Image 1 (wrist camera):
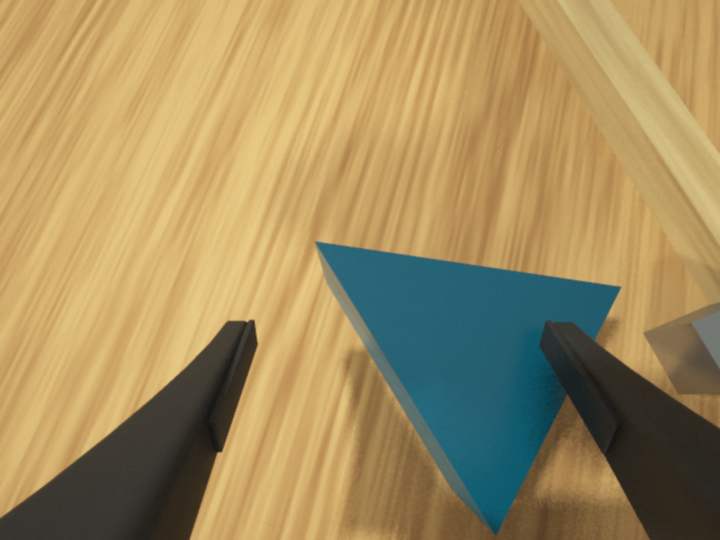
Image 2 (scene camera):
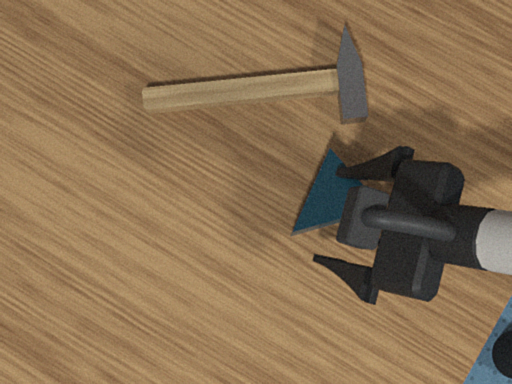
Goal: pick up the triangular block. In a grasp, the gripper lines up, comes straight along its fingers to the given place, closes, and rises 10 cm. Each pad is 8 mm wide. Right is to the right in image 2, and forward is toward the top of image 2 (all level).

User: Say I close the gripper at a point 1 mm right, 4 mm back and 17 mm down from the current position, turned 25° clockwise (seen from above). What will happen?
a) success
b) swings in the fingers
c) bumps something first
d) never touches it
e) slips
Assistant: c
